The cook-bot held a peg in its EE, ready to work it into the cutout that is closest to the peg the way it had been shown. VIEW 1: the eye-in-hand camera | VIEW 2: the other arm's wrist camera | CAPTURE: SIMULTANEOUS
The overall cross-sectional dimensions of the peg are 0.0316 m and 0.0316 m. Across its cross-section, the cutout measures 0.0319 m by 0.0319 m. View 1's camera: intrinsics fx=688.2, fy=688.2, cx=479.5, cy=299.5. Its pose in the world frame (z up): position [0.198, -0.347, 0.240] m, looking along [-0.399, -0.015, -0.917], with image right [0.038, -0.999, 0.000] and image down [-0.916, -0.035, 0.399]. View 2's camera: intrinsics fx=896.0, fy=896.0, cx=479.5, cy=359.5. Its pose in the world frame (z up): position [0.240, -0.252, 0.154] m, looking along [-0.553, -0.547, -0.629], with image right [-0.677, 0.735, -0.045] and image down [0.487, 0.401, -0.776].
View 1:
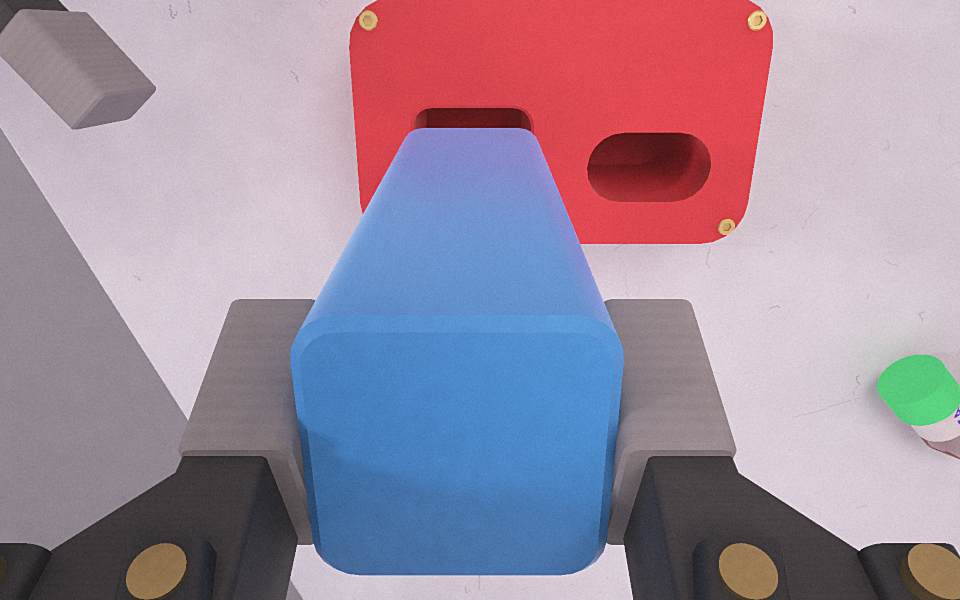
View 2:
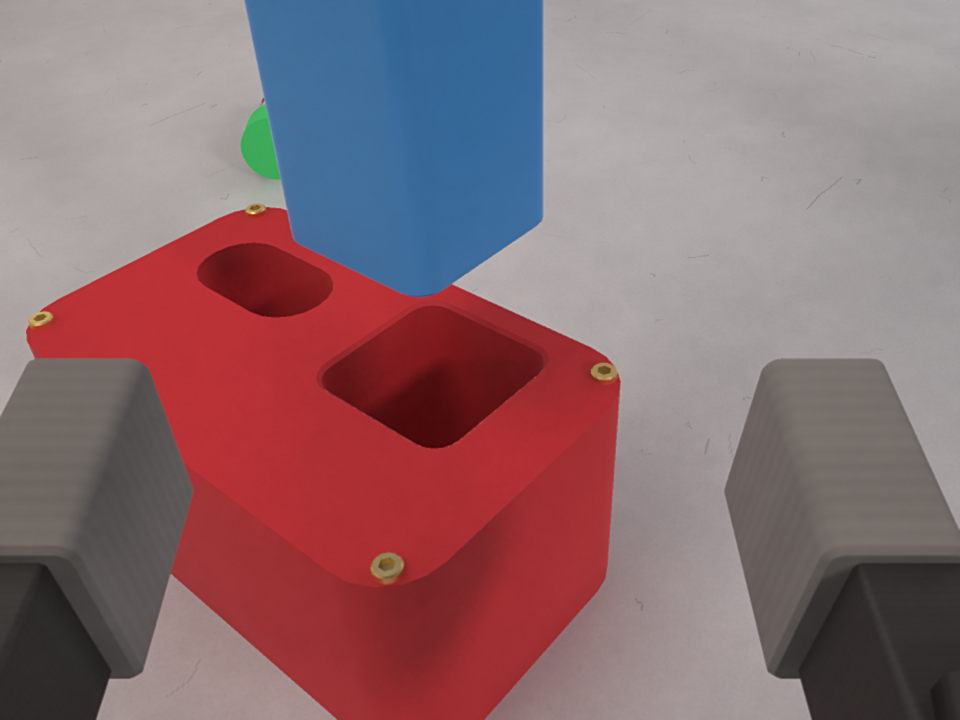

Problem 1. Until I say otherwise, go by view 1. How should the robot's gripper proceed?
It's lined up and straight, so slide it straight in.
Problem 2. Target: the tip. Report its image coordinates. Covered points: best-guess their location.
(471, 194)
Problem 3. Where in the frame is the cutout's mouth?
(472, 167)
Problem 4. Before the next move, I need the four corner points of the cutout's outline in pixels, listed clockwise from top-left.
(412, 108), (531, 108), (528, 223), (416, 223)
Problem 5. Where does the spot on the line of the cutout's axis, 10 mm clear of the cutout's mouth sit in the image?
(471, 176)
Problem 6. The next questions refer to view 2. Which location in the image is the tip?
(419, 230)
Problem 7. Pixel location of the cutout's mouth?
(432, 366)
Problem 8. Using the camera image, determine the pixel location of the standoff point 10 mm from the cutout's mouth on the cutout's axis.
(428, 323)
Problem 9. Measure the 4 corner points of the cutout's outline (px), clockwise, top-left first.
(309, 377), (428, 296), (555, 356), (438, 454)
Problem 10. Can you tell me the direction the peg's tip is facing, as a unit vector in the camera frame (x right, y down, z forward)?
[0.04, 0.78, 0.63]
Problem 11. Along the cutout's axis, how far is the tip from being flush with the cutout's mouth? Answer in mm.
28.8 mm
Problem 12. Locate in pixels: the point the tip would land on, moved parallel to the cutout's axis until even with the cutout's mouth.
(432, 366)
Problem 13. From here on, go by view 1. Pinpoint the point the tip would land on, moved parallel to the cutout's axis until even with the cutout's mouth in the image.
(472, 167)
